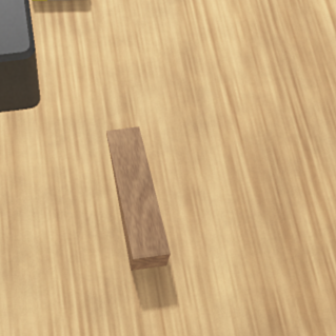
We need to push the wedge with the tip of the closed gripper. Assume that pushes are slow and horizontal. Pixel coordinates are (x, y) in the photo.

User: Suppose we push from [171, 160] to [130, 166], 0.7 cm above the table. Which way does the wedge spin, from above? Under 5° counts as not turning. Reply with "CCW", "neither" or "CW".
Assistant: CCW

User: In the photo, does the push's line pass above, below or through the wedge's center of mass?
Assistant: Above it

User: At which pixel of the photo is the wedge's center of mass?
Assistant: [139, 210]

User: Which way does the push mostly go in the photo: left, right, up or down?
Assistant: left
